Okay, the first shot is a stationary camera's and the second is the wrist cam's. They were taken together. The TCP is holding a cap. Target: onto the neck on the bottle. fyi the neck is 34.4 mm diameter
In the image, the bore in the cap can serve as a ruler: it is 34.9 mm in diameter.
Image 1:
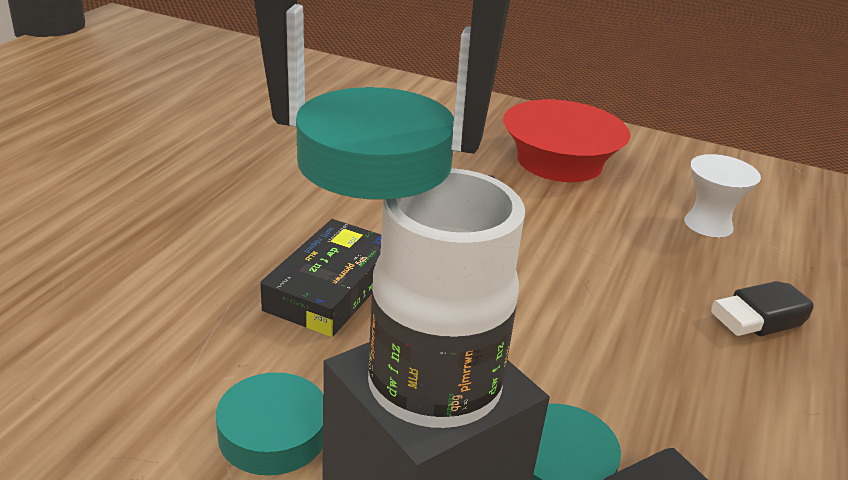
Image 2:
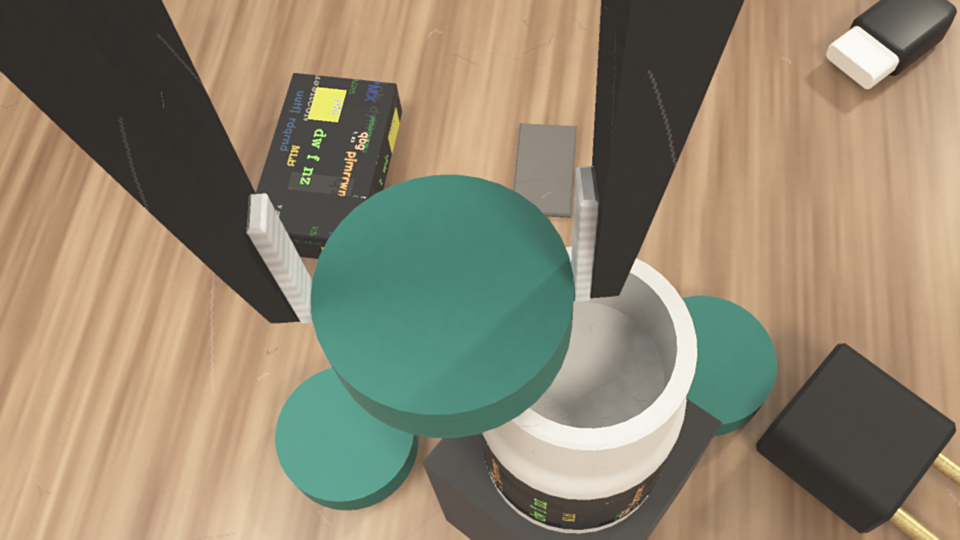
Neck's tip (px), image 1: (454, 200)
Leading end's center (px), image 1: (375, 161)
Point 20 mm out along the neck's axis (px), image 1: (462, 125)
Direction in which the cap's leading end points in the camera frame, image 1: [-0.06, 0.84, 0.54]
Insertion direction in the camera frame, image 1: [-0.07, 0.83, 0.55]
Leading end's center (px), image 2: (449, 319)
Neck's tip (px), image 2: (586, 341)
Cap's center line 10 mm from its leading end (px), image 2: (442, 291)
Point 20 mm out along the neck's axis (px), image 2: (593, 286)
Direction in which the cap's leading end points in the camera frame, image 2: [0.07, 0.44, 0.90]
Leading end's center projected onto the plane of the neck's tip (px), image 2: (451, 332)
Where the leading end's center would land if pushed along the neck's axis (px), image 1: (374, 180)

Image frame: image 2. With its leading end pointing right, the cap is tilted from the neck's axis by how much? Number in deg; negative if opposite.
1

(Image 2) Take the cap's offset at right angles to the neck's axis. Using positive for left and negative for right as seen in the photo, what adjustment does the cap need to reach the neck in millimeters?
-21.1 mm

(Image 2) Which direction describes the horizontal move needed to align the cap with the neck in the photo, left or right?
Right

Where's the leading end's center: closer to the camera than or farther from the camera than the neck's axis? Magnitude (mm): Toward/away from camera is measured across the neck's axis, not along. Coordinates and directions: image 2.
Farther, 2.4 mm

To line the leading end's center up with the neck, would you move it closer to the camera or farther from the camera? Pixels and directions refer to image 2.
Closer
